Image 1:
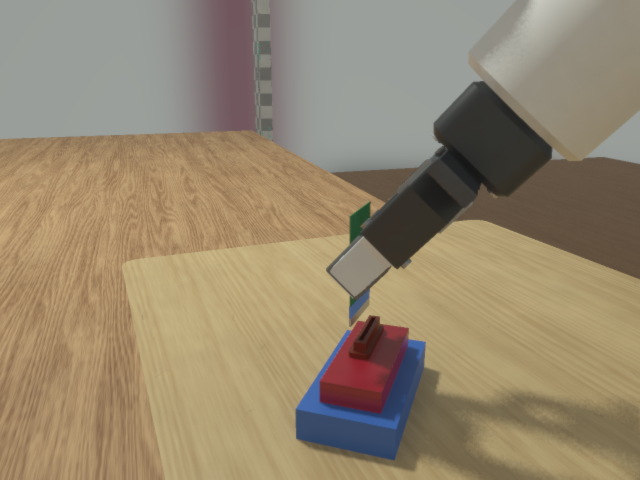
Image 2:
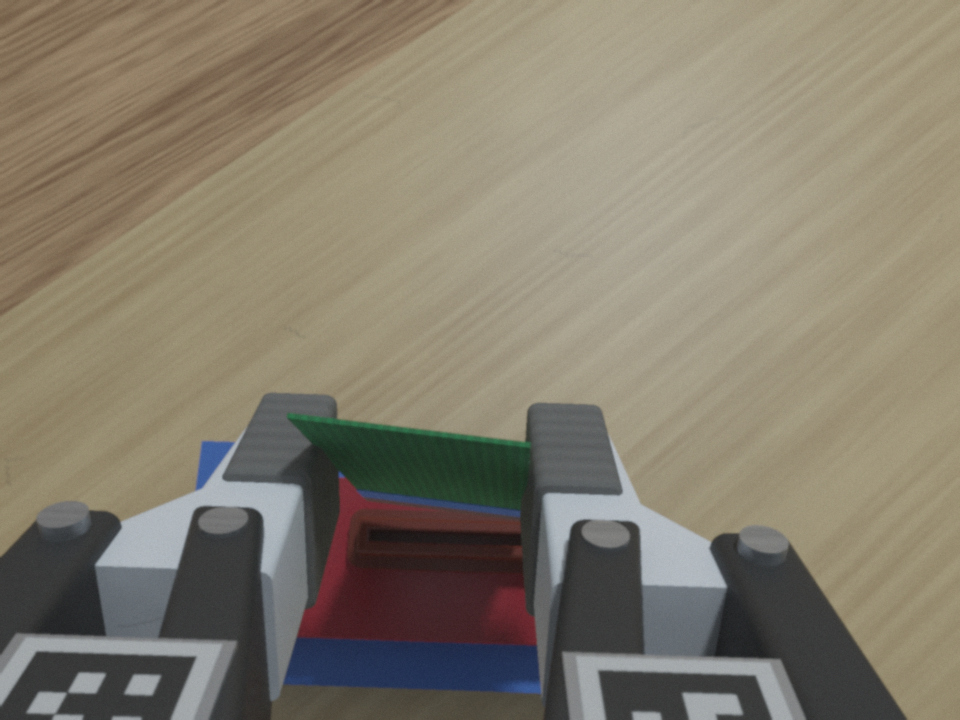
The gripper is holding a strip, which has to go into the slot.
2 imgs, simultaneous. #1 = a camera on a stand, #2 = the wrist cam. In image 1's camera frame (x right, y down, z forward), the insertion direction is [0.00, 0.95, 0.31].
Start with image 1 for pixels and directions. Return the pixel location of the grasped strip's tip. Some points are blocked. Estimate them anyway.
(359, 315)

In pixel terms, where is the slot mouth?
(367, 327)

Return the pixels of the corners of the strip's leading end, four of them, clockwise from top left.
(367, 304), (369, 304), (351, 327), (349, 326)

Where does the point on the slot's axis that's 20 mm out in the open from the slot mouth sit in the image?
(368, 288)

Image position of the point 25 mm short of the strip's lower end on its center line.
(360, 265)

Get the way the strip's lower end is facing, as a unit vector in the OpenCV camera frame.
[0.02, 0.94, 0.35]

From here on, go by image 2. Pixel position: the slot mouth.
(449, 537)

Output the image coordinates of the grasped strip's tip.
(445, 508)

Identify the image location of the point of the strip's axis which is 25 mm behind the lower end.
(431, 478)

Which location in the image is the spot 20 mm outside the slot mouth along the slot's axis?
(444, 520)

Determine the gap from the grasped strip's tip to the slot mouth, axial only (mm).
6.1 mm

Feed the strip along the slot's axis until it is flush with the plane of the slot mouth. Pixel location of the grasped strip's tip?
(446, 513)

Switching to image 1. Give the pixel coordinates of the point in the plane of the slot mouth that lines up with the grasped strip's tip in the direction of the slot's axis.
(359, 327)

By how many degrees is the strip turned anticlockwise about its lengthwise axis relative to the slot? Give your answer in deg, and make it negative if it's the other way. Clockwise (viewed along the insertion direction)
-6

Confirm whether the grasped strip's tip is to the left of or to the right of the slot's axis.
Left

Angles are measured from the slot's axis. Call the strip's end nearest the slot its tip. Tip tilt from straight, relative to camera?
2° away from the camera.

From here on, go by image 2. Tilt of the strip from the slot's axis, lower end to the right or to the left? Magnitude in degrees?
Right, 2 degrees

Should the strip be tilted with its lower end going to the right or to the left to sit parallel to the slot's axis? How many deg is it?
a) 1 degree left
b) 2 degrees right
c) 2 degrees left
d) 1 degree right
c
